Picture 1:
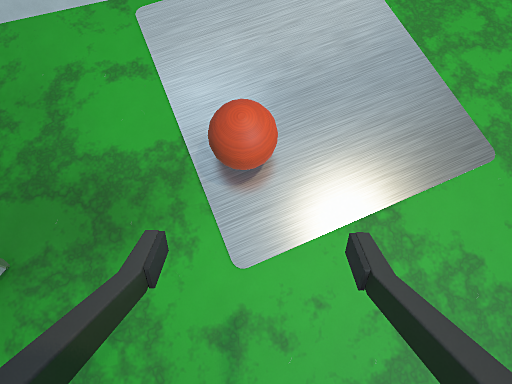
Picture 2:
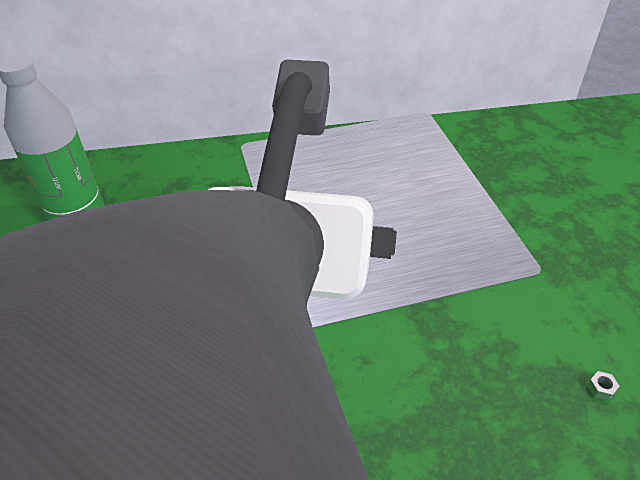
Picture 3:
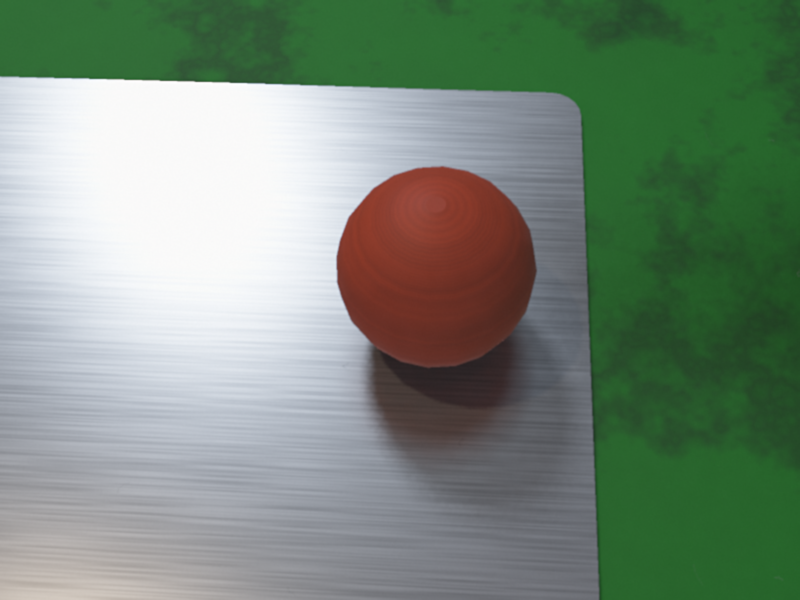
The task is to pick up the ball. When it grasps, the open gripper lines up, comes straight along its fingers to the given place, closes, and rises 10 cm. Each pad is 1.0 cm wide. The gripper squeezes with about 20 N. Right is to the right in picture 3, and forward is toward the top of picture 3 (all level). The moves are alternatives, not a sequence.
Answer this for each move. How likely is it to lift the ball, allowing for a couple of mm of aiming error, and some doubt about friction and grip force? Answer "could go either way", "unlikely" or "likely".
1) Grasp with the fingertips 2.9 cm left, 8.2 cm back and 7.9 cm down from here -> unlikely
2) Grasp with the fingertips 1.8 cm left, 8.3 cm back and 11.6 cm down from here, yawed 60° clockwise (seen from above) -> unlikely
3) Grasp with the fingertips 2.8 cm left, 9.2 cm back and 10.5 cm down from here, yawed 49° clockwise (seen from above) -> likely
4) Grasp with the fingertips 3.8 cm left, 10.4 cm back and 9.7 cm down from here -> likely
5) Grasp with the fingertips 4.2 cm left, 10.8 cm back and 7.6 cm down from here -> unlikely
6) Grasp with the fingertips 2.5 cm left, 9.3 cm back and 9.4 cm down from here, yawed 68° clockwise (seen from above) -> could go either way
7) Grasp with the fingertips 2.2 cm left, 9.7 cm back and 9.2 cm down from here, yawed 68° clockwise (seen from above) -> unlikely
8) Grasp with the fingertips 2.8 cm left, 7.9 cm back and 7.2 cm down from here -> unlikely
